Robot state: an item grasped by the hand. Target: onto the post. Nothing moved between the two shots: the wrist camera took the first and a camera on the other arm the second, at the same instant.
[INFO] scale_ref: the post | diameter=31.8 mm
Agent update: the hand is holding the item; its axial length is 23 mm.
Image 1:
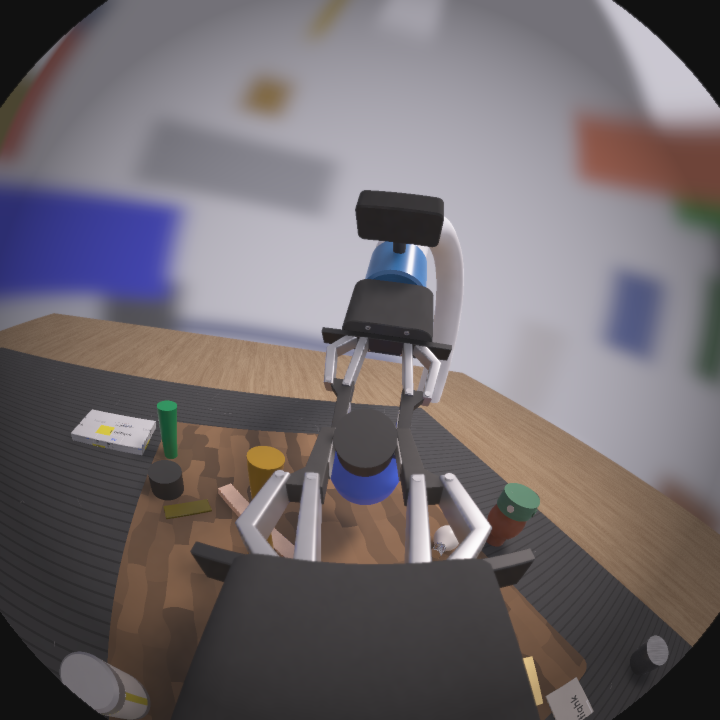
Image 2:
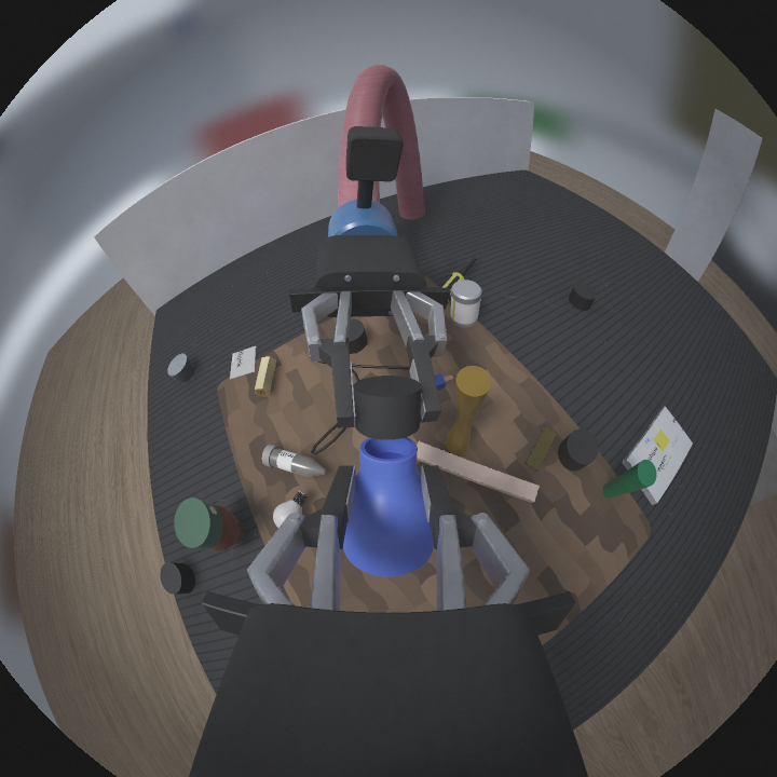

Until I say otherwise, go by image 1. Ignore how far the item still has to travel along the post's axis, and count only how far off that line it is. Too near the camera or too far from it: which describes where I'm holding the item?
Too near the camera.
